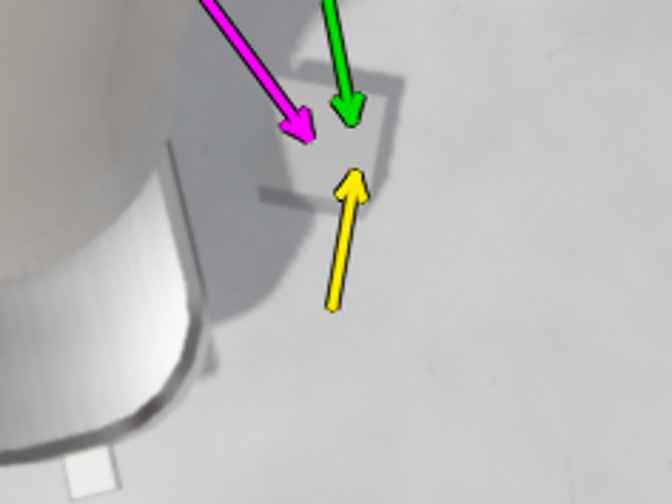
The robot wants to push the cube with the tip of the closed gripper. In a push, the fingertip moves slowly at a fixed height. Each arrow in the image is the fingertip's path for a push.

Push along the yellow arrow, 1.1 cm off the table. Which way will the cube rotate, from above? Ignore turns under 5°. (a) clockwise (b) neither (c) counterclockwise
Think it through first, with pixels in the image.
The push goes from (332, 307) to (355, 174).
In the image, it goes mostly up.
The center of mass is at (321, 151).
The push's line passes right of the center of mass.
Pushing up, right of the center of mass, turns it counterclockwise.
Answer: c
